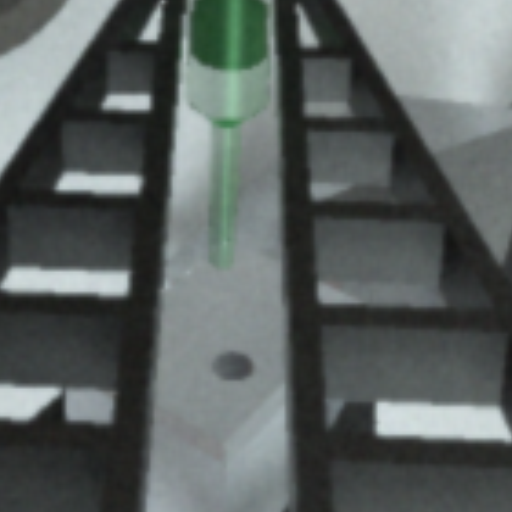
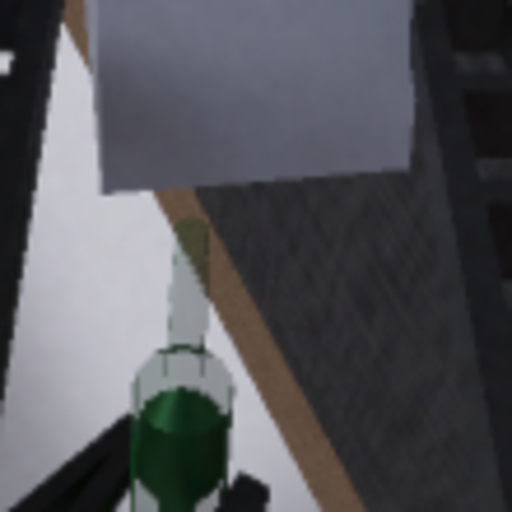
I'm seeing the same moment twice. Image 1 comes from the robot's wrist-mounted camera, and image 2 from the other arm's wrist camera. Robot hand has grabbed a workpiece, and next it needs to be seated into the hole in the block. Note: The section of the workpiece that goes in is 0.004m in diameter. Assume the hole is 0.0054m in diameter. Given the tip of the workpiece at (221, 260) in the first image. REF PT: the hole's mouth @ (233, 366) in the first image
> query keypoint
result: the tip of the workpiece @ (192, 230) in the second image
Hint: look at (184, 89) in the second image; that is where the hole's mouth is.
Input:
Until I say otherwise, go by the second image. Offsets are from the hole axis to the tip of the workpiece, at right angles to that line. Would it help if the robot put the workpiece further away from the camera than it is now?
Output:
Yes
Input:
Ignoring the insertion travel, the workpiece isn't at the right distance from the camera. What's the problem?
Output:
It's too close to the camera.
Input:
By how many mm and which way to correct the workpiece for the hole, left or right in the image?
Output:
0.9 mm left
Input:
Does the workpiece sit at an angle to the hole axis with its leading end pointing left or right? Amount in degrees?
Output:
right, 1°
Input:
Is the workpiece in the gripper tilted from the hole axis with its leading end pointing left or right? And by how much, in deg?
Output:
right, 1°
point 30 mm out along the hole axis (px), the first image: (233, 159)
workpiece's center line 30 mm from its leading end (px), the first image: (228, 43)
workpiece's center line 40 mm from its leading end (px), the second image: (178, 494)
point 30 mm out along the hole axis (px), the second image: (181, 316)
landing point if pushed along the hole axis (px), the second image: (194, 101)
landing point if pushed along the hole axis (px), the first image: (221, 370)
